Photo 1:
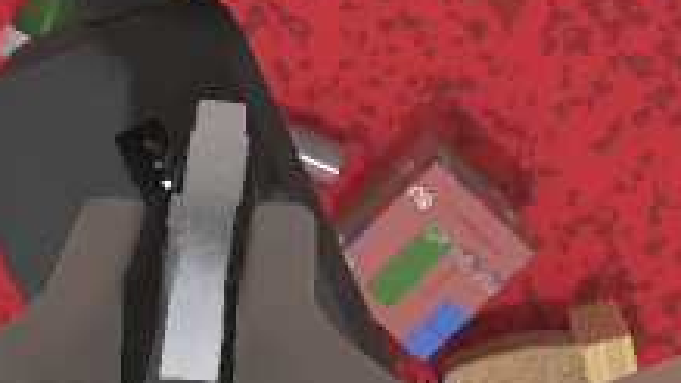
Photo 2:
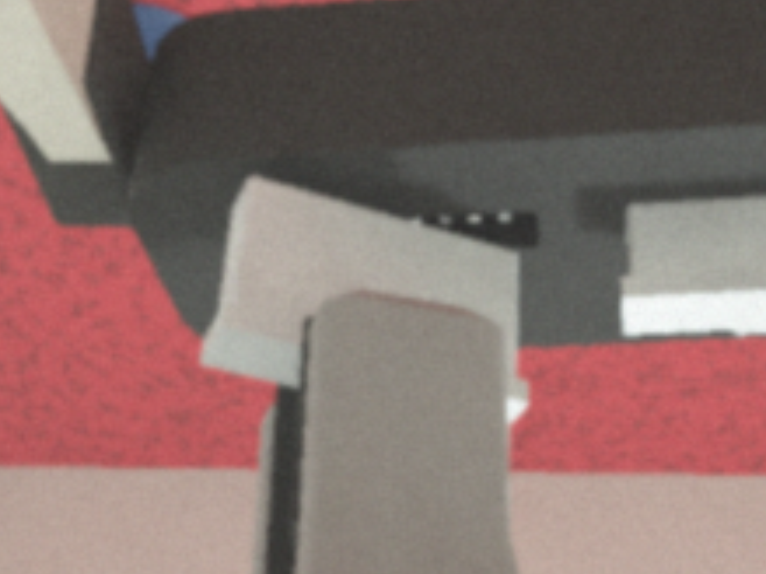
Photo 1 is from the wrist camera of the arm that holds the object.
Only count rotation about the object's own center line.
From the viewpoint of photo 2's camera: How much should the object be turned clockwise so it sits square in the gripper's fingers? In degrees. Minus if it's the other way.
-4.6
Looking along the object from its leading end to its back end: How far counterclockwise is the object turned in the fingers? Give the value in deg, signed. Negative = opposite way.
4.6
